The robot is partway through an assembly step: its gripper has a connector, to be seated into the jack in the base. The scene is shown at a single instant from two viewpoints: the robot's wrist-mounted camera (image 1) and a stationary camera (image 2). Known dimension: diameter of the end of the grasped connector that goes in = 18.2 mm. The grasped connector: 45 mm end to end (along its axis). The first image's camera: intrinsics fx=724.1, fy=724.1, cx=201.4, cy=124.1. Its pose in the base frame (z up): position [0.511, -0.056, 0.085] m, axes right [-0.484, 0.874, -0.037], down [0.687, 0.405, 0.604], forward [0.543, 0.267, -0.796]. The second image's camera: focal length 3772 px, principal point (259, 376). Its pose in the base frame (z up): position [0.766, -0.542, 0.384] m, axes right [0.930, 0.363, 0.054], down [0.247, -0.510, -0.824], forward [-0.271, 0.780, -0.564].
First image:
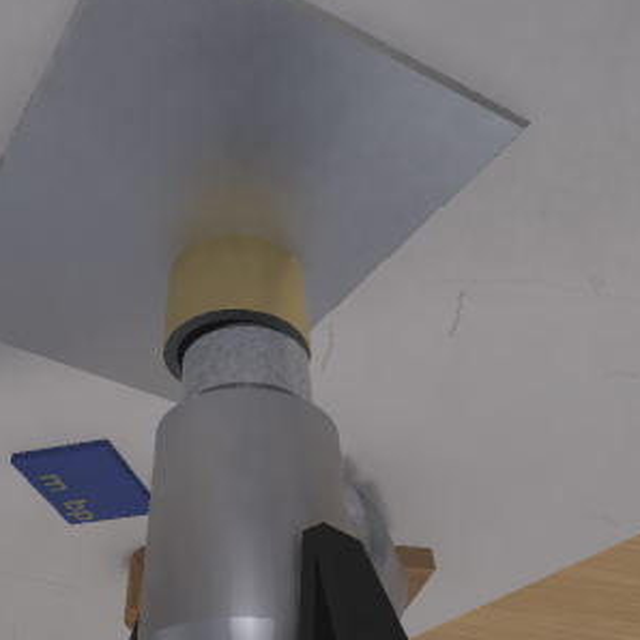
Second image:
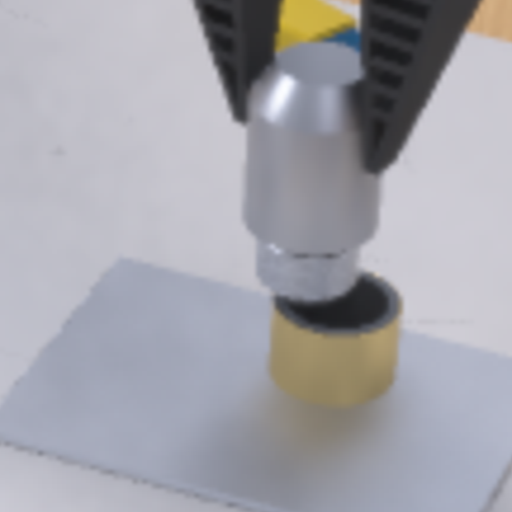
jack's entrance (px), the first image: (236, 356)
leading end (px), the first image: (245, 350)
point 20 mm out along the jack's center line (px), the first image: (236, 486)
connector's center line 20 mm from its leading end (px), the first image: (247, 486)
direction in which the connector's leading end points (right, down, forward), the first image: [0.04, -0.60, 0.80]
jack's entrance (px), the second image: (337, 300)
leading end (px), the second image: (305, 284)
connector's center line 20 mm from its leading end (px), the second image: (312, 189)
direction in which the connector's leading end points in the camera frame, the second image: [-0.05, 0.82, 0.56]
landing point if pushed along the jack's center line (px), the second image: (304, 297)
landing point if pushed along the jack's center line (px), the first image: (245, 334)

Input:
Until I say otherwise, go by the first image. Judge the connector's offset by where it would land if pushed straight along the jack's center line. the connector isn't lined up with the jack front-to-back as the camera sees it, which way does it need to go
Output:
back, away from the camera

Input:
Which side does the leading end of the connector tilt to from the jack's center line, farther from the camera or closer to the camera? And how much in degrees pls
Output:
0 degrees

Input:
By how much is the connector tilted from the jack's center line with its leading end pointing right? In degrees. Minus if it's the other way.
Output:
0
